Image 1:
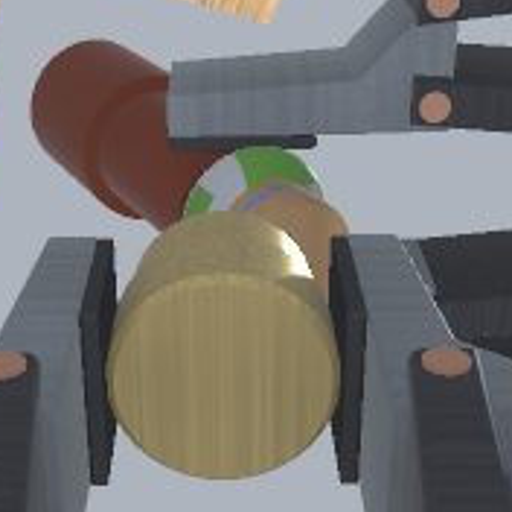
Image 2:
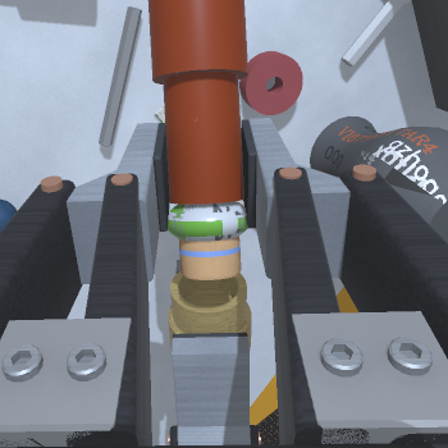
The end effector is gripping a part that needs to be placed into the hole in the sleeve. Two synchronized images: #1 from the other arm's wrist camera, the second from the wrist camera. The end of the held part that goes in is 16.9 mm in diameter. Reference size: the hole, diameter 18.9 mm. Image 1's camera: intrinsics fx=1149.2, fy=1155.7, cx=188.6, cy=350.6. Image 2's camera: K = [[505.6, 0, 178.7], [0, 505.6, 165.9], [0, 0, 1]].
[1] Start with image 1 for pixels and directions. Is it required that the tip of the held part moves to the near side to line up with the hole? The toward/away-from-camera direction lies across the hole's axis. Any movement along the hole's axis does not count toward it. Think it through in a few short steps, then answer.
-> Image 1: tip at (303, 259), hole at (222, 296)
Image 2: tip at (211, 273), hole at (208, 285)
Let g be the gap along the axis, d the offset away from image 1's camera, and s the offset to the right in image 1
s ≈ 11.5 mm
In image 1 it looks 5.2 mm out along the axis: 0.42 g - 0.9 d + 0.08 s = 5.2
In image 2 it looks 3.4 mm out along the axis: 0.76 g - 0.06 d - 0.64 s = 3.4
Solving: g = 14.3 mm, d = 1.9 mm
Answer: yes
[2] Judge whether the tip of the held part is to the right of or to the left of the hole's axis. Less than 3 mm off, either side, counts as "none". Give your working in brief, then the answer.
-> Tip at (303, 259), hole at (222, 296)
Gap along the axis ≈ 14.3 mm
Pushed straight in, it lands at (310, 301)
Its miss has a component of 87.1 px right
Scale that way ≈ 7.58 px/mm
Offset = 87.1 / 7.58 = 11.5 mm
Answer: right
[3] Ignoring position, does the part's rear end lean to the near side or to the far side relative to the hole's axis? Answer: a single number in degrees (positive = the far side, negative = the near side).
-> -4
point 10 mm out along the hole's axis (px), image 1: (222, 266)
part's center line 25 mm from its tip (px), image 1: (225, 202)
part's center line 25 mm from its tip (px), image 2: (206, 183)
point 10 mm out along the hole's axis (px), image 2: (207, 260)
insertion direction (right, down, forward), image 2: [0.06, 0.89, 0.45]
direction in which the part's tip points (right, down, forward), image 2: [0.06, 1.00, 0.01]
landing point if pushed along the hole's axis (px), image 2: (212, 312)
